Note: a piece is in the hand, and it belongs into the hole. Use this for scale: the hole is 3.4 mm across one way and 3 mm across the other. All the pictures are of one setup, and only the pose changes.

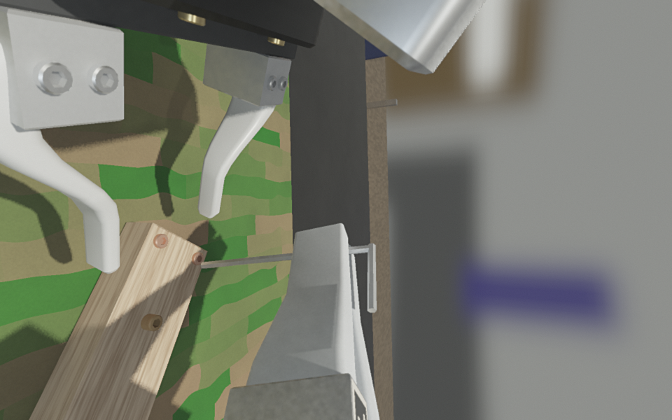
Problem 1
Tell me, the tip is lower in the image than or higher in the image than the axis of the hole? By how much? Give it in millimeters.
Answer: higher, 24.2 mm
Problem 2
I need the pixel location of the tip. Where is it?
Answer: (202, 265)
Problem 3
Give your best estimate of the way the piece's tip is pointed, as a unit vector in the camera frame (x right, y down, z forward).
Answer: [-0.97, 0.13, 0.22]

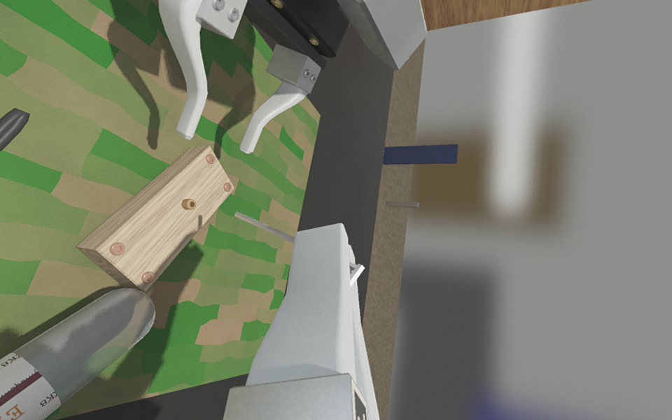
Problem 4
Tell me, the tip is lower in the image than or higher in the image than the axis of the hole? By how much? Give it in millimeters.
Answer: lower, 3.8 mm
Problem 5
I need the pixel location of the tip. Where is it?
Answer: (236, 214)
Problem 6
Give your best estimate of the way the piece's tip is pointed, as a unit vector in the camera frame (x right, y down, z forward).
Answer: [-0.78, -0.26, 0.57]

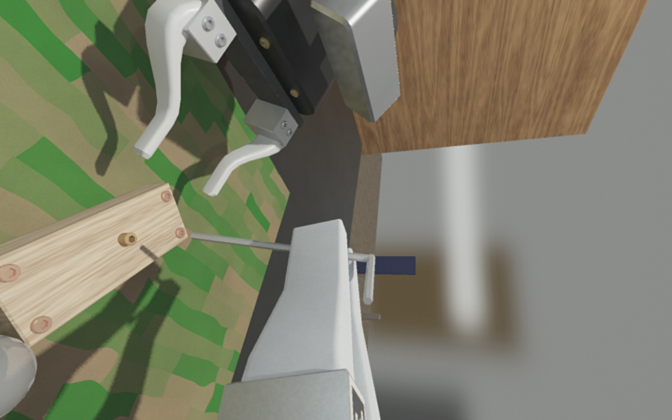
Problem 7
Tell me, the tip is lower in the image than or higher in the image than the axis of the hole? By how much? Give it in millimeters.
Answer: higher, 0.9 mm
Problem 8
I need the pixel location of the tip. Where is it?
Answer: (192, 235)
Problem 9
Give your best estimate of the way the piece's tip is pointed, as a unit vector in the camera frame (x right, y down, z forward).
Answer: [-0.99, -0.11, 0.11]

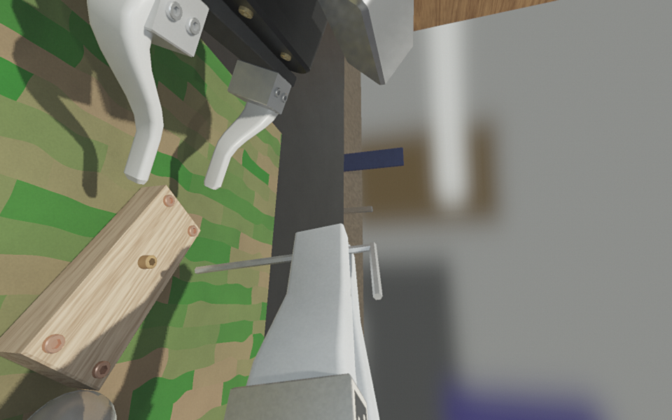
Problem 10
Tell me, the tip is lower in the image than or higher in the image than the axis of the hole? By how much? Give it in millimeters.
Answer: lower, 4.0 mm
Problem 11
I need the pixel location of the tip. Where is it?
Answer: (196, 270)
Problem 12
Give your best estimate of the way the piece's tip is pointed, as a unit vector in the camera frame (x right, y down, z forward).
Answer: [-0.98, 0.15, 0.13]

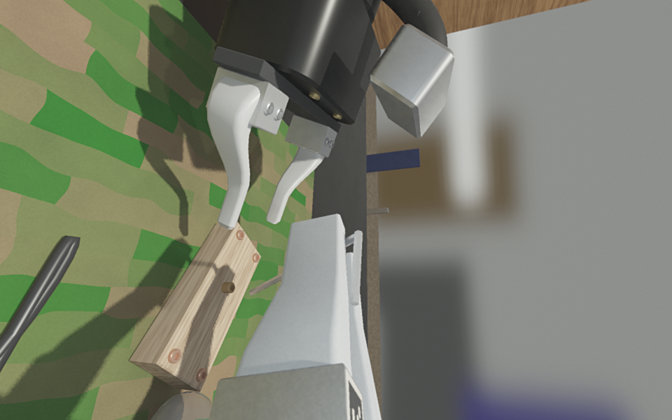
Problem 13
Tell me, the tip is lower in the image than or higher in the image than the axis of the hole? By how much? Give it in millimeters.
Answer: lower, 2.4 mm
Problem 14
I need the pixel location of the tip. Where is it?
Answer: (251, 292)
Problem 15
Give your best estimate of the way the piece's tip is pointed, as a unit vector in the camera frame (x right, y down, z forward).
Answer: [-0.68, 0.43, 0.59]

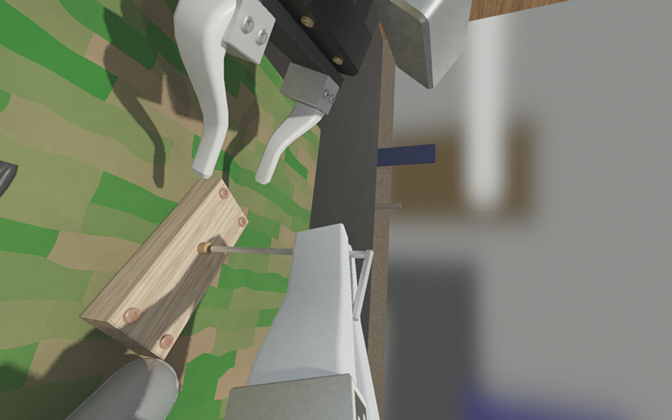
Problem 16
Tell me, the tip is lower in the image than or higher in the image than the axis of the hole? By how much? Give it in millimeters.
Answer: 0.0 mm
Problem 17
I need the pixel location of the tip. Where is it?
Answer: (212, 248)
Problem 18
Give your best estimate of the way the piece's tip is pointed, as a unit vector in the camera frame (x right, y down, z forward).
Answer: [-0.93, 0.01, 0.36]

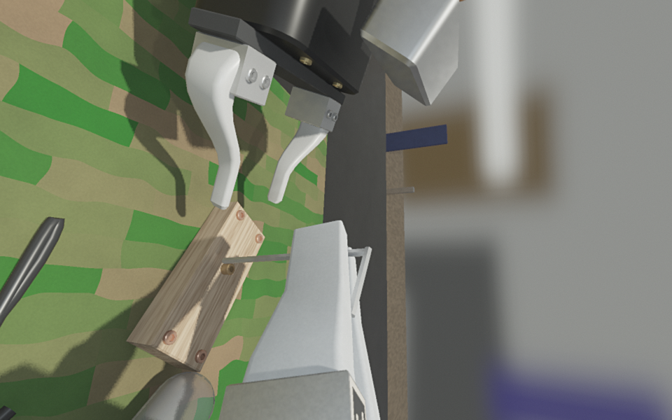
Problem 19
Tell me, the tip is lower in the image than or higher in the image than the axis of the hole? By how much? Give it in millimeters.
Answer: higher, 4.0 mm
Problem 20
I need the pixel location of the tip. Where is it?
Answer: (223, 260)
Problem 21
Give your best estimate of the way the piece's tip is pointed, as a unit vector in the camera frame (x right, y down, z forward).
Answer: [-0.88, 0.12, 0.46]

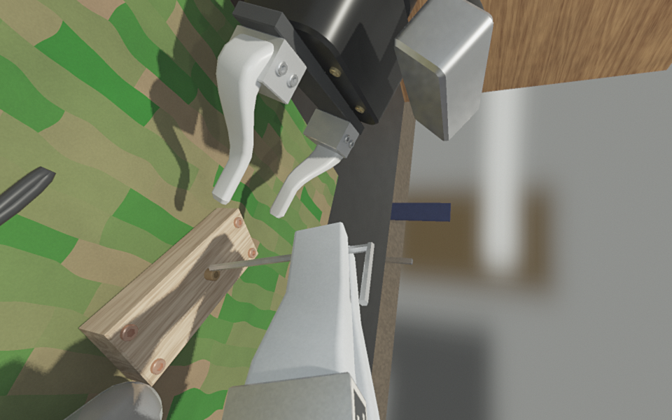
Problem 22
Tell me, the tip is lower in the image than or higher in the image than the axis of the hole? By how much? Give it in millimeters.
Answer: higher, 2.7 mm
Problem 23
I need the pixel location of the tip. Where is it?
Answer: (210, 268)
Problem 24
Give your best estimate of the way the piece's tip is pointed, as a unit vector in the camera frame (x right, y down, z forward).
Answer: [-0.94, 0.16, 0.31]
